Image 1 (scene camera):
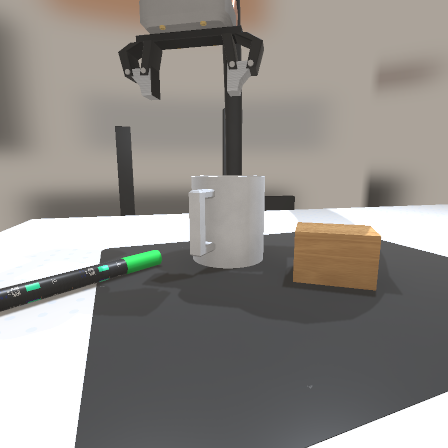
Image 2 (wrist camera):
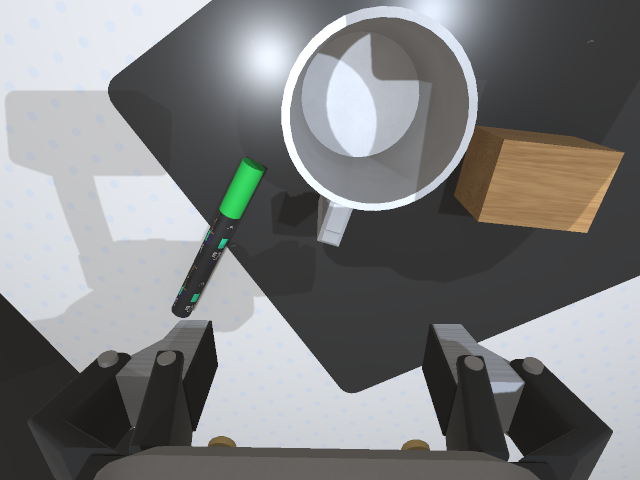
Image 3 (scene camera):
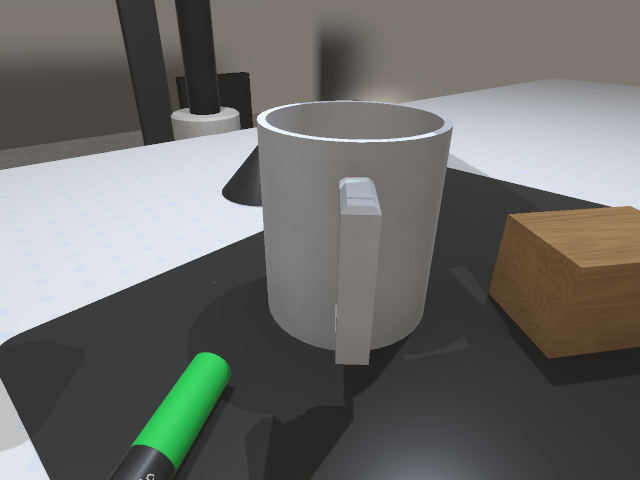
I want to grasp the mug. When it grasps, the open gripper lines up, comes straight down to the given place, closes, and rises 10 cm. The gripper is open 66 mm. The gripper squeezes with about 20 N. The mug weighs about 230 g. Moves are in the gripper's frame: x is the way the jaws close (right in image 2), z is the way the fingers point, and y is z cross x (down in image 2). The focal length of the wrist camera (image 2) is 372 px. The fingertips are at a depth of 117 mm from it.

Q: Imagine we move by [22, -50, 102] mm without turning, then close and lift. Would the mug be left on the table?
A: Yes
